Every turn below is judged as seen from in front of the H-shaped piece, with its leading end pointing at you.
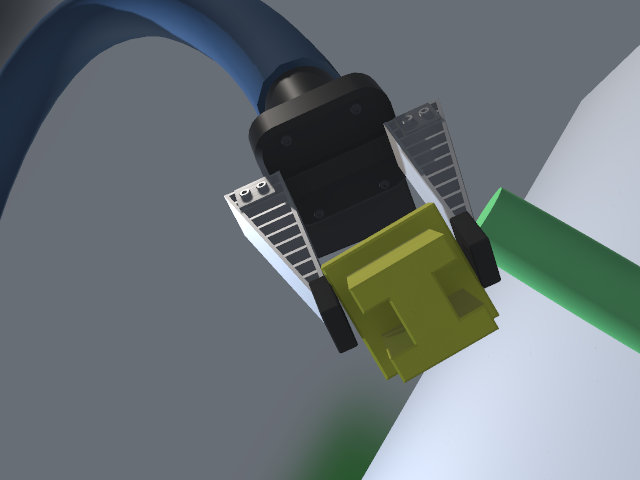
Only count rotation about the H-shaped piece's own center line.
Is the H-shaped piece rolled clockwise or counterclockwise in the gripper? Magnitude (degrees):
counterclockwise, 6°
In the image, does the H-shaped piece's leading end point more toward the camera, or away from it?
toward
